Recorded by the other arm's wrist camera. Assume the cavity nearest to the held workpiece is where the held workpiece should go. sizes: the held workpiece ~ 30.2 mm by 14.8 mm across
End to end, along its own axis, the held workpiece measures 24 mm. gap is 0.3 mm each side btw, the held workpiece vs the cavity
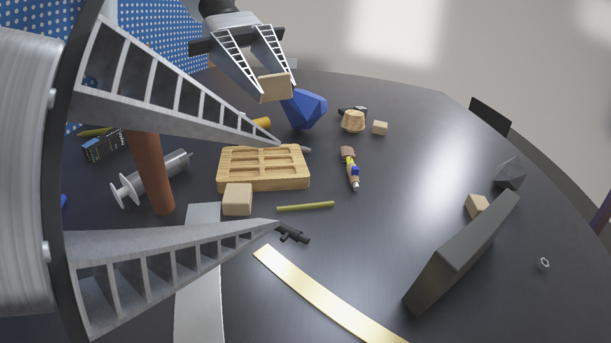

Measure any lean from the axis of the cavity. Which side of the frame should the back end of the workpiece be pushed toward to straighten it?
Right
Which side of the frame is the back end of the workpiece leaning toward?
Left
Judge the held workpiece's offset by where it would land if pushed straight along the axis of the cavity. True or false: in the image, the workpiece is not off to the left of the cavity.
False
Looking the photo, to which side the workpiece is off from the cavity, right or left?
Left
